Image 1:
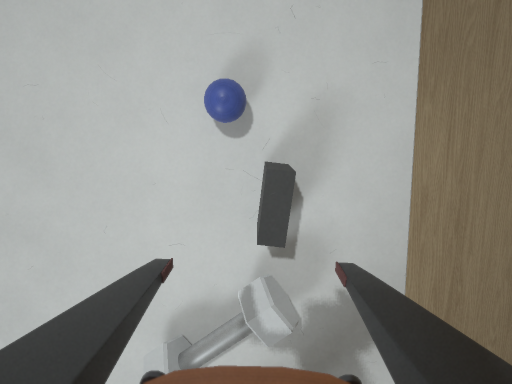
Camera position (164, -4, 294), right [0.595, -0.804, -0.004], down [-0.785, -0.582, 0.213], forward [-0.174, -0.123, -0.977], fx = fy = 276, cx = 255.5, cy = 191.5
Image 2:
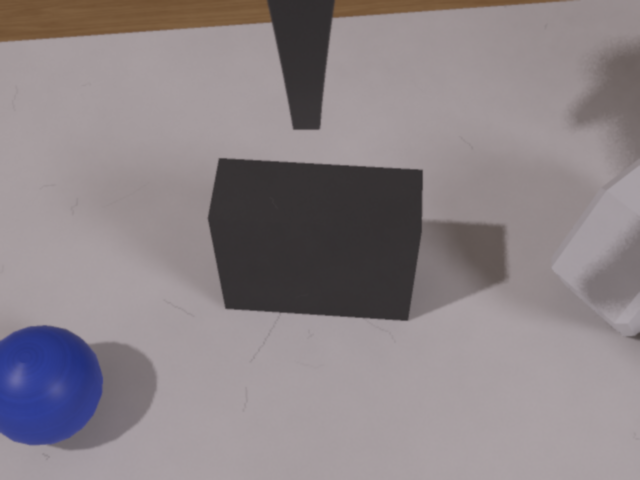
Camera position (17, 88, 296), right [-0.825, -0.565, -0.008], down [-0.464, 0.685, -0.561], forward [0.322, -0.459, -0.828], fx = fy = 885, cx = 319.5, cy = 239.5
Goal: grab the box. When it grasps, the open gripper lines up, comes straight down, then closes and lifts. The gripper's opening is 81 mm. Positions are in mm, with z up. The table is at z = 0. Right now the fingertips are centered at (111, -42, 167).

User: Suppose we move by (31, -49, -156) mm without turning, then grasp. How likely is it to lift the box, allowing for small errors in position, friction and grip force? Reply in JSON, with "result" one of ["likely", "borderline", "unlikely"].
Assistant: {"result": "unlikely"}

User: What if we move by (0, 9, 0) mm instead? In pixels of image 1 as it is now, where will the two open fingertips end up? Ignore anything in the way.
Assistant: (158, 253) and (322, 256)

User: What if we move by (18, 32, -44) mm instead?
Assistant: (166, 181) and (295, 184)

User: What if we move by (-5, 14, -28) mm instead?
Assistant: (163, 234) and (299, 237)

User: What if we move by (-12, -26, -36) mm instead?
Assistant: (213, 272) and (338, 275)
